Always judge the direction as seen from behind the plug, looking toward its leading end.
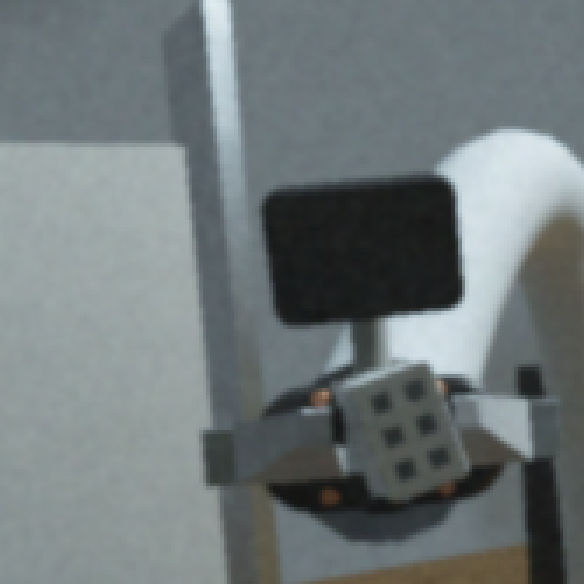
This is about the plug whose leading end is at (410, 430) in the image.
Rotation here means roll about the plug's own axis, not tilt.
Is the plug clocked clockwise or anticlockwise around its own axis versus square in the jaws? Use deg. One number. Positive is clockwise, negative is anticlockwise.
15
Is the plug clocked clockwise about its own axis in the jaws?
Yes
